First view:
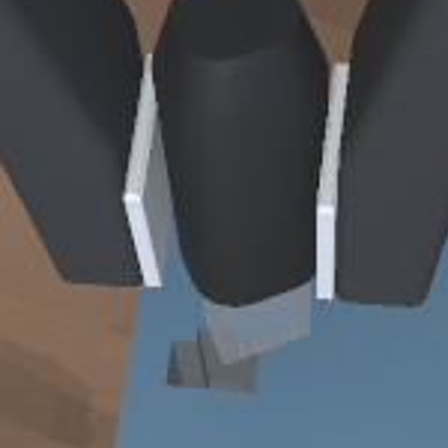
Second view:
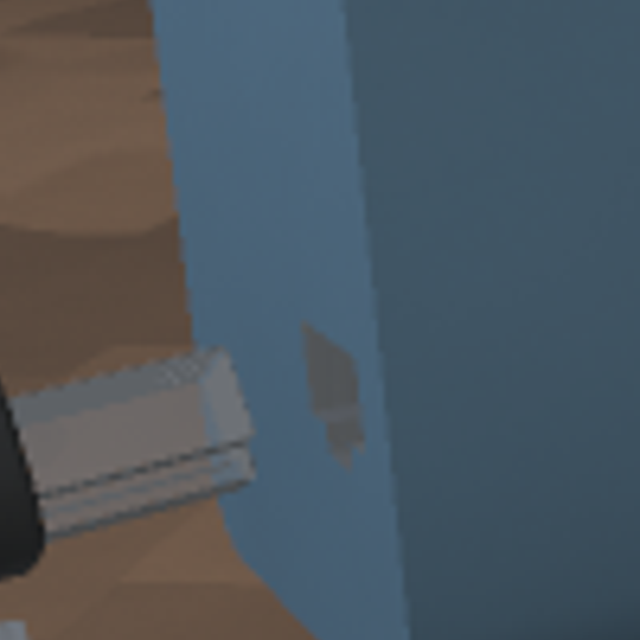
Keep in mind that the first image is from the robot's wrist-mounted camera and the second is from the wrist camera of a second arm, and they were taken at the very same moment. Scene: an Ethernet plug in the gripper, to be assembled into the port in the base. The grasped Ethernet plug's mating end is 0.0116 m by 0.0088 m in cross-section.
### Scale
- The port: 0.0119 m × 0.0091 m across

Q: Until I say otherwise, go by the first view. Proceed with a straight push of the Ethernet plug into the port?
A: Not yet. Swing the Ethernet plug's back end 4° to the near side, pivoting on its tip. Roll it 28° clockwise, as seen from its back end. Shift the Ethernet plug 6.3 mm left and 0.5 mm to the near side. Then push it straight in.
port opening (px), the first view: (213, 365)
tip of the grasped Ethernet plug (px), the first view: (258, 331)
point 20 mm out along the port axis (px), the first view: (197, 276)
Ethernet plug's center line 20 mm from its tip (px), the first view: (250, 220)
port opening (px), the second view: (332, 386)
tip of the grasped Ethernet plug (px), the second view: (228, 407)
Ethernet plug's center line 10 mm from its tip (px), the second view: (85, 444)
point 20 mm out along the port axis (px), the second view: (35, 439)
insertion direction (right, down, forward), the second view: [0.86, -0.19, 0.48]
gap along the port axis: 5.8 mm
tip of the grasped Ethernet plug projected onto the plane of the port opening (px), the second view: (309, 393)
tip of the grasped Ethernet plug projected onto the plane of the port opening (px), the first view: (260, 354)
